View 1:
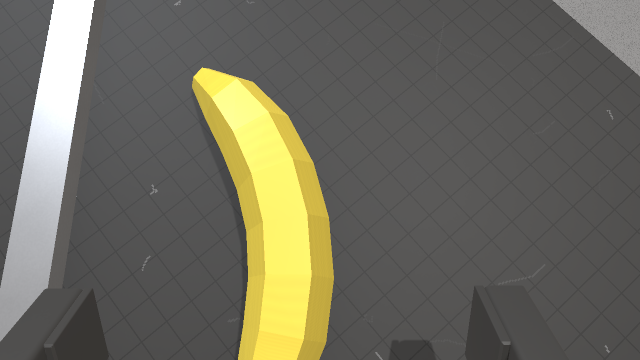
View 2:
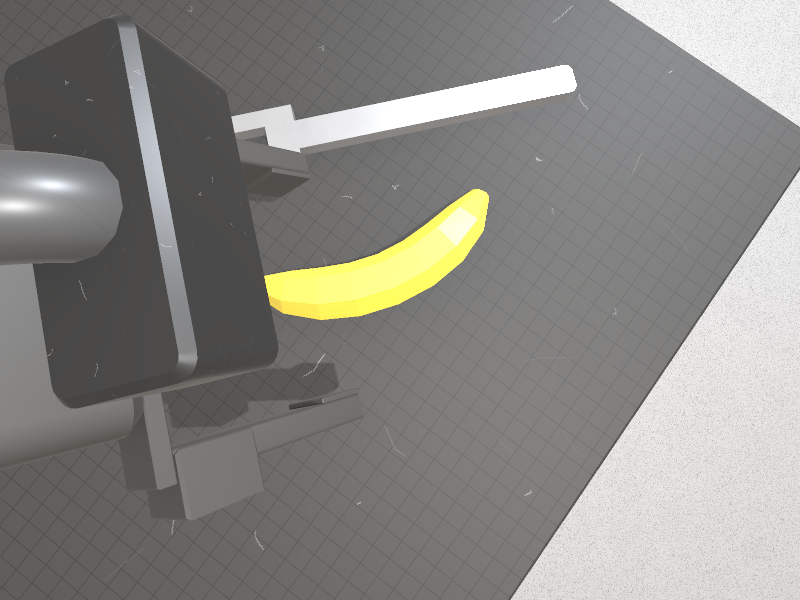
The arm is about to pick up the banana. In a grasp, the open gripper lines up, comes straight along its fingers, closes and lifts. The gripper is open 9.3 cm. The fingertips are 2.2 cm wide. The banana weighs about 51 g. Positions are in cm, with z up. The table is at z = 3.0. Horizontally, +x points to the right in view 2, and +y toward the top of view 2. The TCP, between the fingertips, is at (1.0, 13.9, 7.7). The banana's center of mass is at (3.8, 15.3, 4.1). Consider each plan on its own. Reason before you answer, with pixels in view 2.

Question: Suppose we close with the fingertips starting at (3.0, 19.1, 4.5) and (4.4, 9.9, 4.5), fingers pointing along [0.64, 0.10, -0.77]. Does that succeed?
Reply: Open fingertips: (367, 196) and (393, 375)
Their height above the table: 1.5 cm
Way in: clear.
The fingers overlap it by 2.1 cm from their tips.
Width at the pads: 2.9 cm
Once gripped, the pads press on it about 10° from head-on.
Weight: about 51 g
Center of mass: (383, 269)
The pads can hold that.
Answer: Yes.

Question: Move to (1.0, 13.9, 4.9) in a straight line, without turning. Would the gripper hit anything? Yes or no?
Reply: Path of the gripper's tip: (317, 287) to (326, 295)
Height above the table: 4.7 cm to 1.9 cm
Nothing is in the way.
Answer: No

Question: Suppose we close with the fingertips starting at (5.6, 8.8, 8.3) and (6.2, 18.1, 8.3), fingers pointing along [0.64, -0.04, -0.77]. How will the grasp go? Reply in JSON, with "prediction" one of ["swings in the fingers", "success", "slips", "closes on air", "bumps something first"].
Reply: Open fingertips: (421, 404) and (434, 189)
Their height above the table: 5.3 cm
Way in: clear.
Between the pads: nothing. They close 2.9 cm short of it.
Answer: {"prediction": "closes on air"}

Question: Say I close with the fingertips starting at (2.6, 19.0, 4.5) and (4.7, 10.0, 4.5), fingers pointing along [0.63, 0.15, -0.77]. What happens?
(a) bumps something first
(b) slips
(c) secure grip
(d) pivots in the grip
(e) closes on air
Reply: Open fingertips: (359, 197) and (401, 374)
Their height above the table: 1.5 cm
Way in: clear.
The fingers overlap it by 2.1 cm from their tips.
Width at the pads: 2.8 cm
Once gripped, the pads press on it about 5° from head-on.
Weight: about 51 g
Center of mass: (383, 269)
The pads can hold that.
Answer: c

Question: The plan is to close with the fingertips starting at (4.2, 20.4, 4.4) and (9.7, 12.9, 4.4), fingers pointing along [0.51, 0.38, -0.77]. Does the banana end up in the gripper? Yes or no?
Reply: Open fingertips: (390, 172) and (500, 314)
Their height above the table: 1.4 cm
Way in: clear.
The fingers overlap it by 2.2 cm from their tips.
Width at the pads: 2.7 cm
Once gripped, the pads press on it head-on.
Weight: about 51 g
Center of mass: (383, 269)
The pads can hold that.
Answer: Yes

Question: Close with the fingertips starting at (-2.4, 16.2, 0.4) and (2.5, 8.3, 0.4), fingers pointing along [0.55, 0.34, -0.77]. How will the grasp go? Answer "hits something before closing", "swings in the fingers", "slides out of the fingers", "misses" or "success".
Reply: Open fingertips: (280, 265) and (361, 401)
Their height above the table: -2.6 cm
Way in: a finger hits the table at (301, 444).
Answer: hits something before closing

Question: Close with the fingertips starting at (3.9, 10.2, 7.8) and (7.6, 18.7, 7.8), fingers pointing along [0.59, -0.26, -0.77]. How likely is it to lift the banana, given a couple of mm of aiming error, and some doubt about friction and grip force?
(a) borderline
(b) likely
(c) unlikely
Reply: Open fingertips: (382, 370) and (465, 180)
Their height above the table: 4.8 cm
Way in: clear.
Between the pads: nothing. They close 2.3 cm short of it.
Answer: c

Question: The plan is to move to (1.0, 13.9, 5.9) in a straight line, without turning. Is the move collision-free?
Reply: Path of the gripper's tip: (317, 287) to (323, 292)
Height above the table: 4.7 cm to 2.9 cm
Nothing is in the way.
Answer: Yes.
